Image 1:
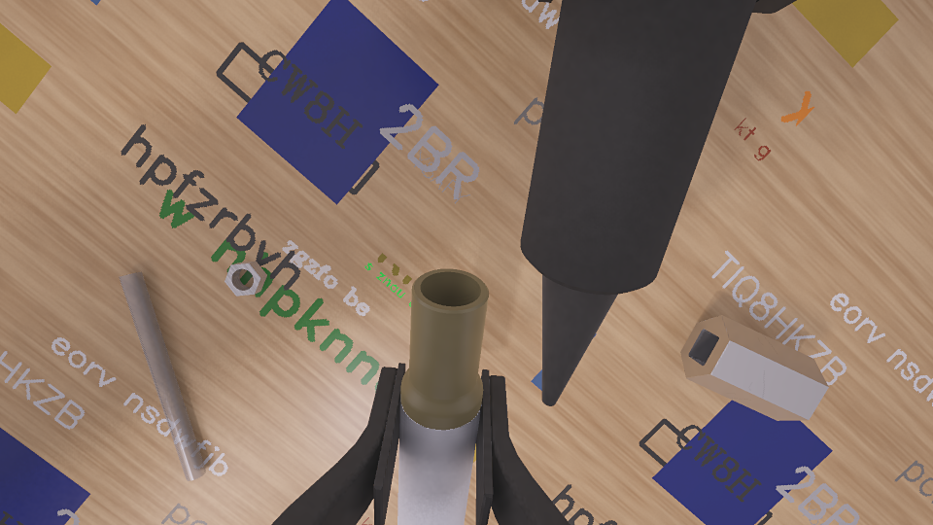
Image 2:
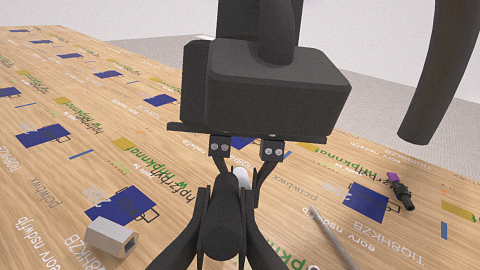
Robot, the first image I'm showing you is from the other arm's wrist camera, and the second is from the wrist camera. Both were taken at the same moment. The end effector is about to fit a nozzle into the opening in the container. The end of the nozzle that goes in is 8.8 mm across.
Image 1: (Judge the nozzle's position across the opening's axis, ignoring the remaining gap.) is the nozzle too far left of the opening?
no
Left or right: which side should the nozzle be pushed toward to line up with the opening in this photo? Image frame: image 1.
left
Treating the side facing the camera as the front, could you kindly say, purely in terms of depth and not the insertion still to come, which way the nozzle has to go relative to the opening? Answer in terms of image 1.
Toward the back
